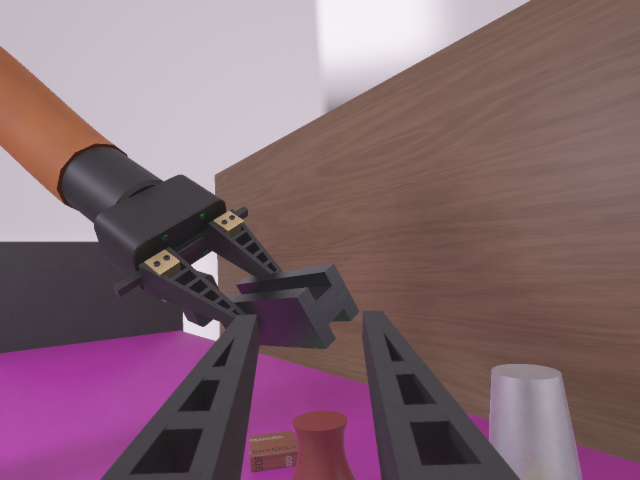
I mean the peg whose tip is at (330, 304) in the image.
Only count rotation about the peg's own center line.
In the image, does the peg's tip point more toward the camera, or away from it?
toward
